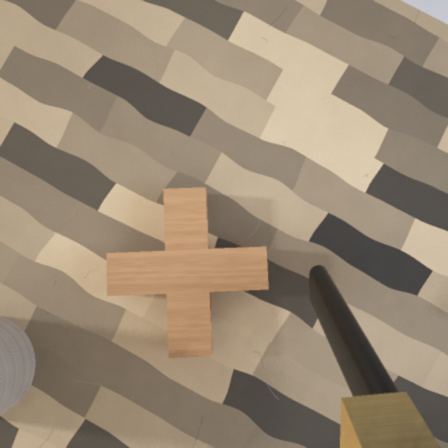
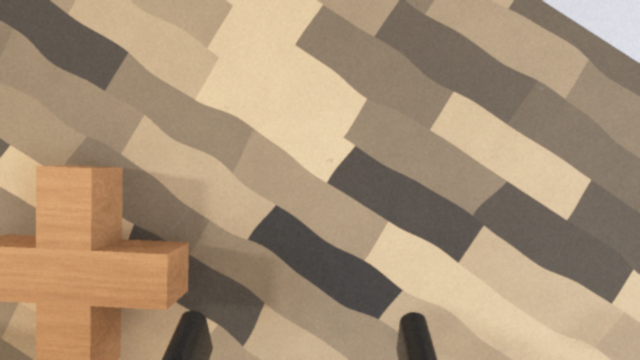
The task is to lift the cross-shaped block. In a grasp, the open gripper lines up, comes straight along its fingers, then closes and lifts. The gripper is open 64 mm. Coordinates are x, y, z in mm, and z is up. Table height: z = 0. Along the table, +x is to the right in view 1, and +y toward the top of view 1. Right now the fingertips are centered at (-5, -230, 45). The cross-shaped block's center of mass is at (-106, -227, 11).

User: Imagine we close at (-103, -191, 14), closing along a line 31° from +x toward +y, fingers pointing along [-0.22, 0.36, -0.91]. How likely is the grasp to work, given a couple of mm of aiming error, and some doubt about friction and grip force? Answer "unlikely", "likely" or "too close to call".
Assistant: unlikely
